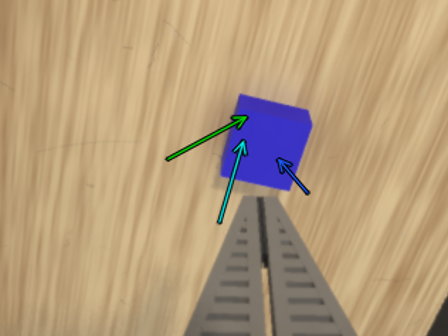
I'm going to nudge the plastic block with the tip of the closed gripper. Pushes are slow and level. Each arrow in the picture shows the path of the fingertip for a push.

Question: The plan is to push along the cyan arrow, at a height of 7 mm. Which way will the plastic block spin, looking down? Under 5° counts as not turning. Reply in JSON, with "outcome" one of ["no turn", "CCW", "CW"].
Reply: {"outcome": "CW"}
